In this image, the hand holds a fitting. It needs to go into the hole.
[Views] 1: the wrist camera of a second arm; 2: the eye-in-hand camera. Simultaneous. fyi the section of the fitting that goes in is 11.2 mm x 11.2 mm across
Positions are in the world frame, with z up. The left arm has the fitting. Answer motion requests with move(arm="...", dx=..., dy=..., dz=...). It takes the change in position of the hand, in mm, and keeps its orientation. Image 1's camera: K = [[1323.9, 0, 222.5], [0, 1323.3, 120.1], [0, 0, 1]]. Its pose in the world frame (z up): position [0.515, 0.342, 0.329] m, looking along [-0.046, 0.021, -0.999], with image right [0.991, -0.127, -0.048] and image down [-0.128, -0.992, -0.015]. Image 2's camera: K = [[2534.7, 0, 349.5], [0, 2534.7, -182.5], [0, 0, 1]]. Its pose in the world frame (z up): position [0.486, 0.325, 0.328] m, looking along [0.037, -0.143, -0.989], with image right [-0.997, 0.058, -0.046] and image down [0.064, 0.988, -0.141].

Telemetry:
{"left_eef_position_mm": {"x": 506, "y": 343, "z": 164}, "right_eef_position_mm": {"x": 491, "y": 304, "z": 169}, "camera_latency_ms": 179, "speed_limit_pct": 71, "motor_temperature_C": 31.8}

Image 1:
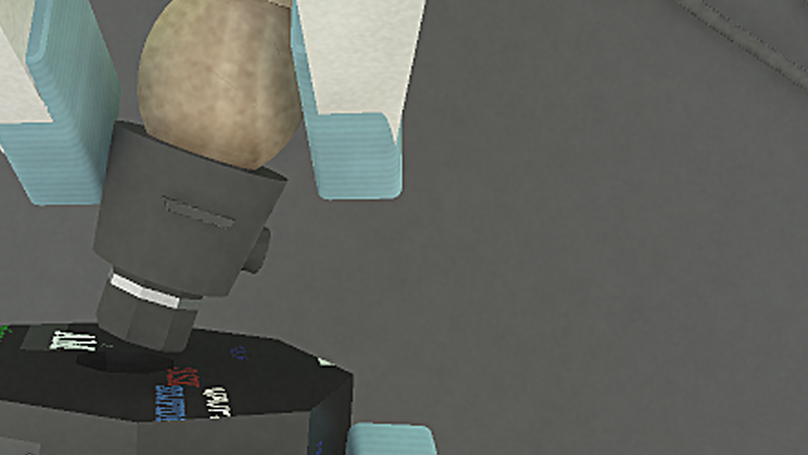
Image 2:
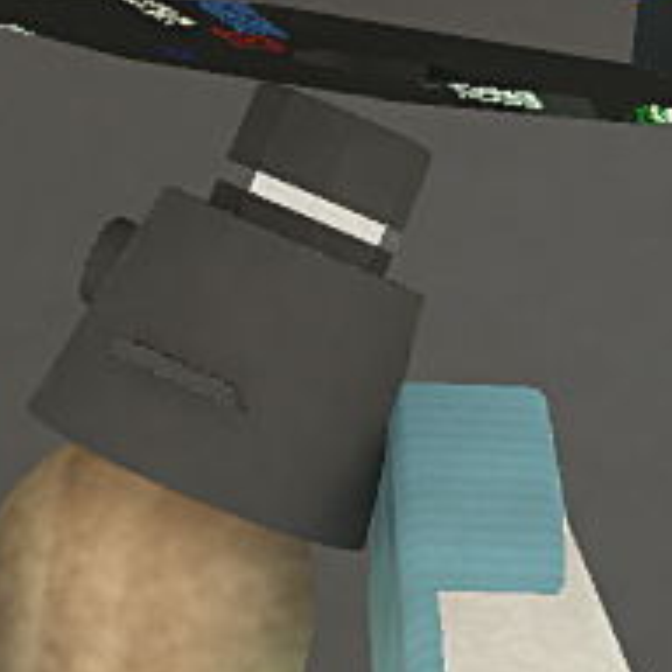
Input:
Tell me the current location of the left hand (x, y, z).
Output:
{"x": 506, "y": 343, "z": 164}
